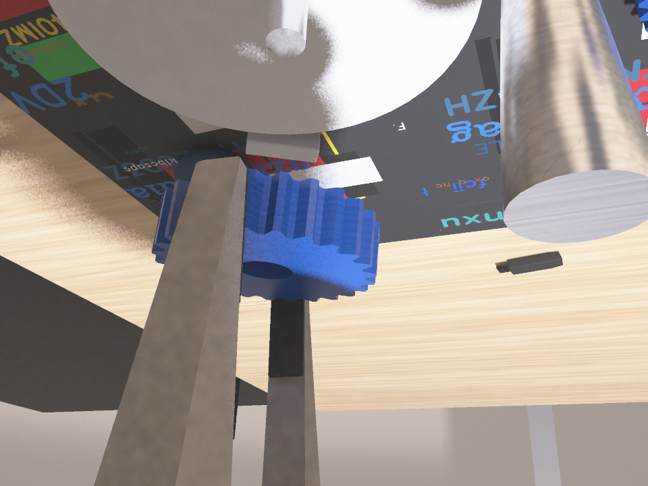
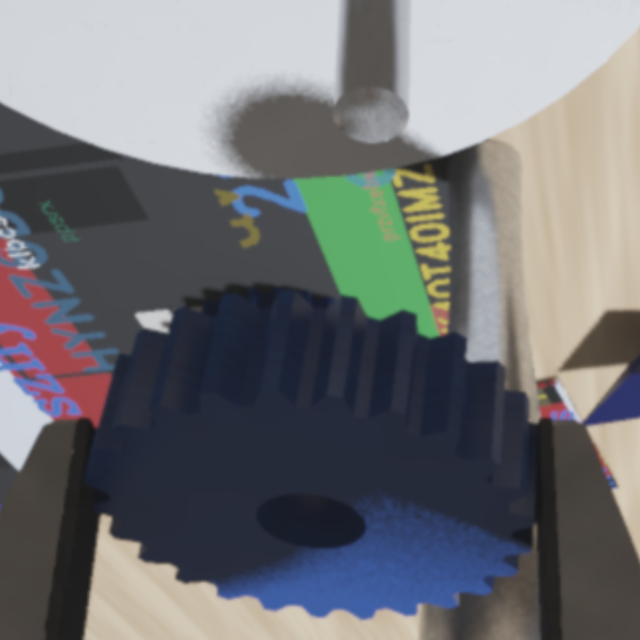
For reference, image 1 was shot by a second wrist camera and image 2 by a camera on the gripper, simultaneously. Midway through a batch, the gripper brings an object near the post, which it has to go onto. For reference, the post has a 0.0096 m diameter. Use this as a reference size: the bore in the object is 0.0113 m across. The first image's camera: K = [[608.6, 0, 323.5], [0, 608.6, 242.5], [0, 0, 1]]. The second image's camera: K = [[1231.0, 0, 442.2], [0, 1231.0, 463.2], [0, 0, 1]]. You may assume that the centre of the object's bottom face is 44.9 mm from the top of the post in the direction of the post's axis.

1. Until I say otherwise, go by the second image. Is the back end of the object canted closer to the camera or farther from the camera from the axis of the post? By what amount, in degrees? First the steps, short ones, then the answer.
Leading end at [325, 430]
10 mm back along its center line: [313, 511]
If it were straight, that would be at [320, 514]
The difference has a component of 2.6 px closer to the camera
At about 4.31 px/mm, that's 2.6 / 4.31 = 0.6 mm
Its back end leans asin(0.6 / 10) = 3° that way, so its leading end points farther from the camera
Answer: closer, 3 degrees
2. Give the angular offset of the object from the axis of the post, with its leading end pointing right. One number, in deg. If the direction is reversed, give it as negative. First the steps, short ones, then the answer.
Leading end at [325, 430]
10 mm back along its center line: [313, 511]
If it were straight, that would be at [320, 514]
The difference has a component of 8.0 px left
At about 9.8 px/mm, that's 8.0 / 9.8 = 0.8 mm
Its back end leans asin(0.8 / 10) = 5° that way, so its leading end points right
Answer: +5
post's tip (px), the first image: [285, 46]
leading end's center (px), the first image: [271, 219]
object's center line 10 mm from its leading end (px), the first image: [266, 264]
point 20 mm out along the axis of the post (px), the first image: [279, 114]
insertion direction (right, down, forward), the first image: [0.04, -0.90, 0.44]
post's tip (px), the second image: [370, 121]
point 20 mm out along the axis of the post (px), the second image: [366, 249]
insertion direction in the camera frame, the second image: [0.00, -0.88, 0.48]
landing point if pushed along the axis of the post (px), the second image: [341, 117]
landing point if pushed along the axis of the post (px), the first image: [286, 57]
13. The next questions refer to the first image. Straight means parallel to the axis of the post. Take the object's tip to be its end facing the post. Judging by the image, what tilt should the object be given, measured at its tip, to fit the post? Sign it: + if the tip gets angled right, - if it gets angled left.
-2°
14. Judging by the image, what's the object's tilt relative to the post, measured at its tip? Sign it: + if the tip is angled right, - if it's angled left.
2°
